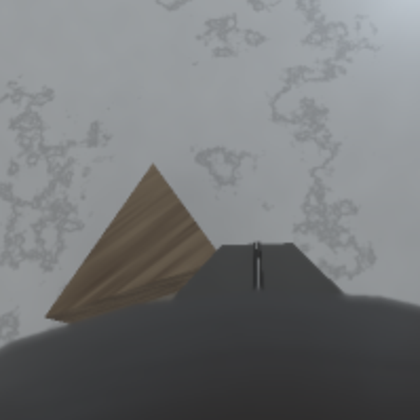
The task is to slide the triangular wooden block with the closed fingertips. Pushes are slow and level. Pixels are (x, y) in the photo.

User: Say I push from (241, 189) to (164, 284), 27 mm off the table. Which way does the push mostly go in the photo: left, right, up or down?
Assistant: down

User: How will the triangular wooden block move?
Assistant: It slides, and turns clockwise by about 50° (seen from above).
